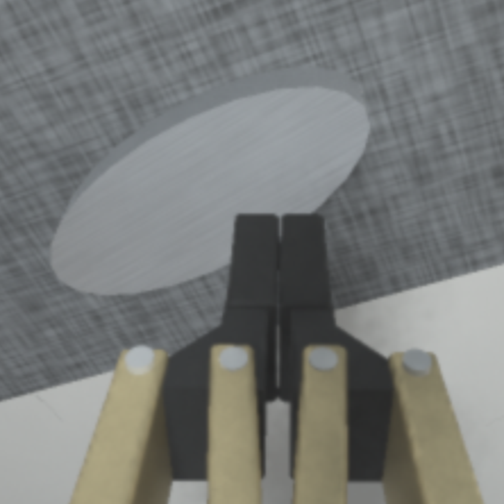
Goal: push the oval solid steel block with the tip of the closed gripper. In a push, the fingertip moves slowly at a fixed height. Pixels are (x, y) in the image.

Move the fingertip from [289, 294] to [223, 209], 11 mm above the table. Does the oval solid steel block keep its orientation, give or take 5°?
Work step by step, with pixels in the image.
In the image, it goes mostly up.
The center of mass is at [202, 188].
The push's line passes through the center of mass.
Pushing up, through the center of mass, slides it with almost no turn.
Answer: Yes.
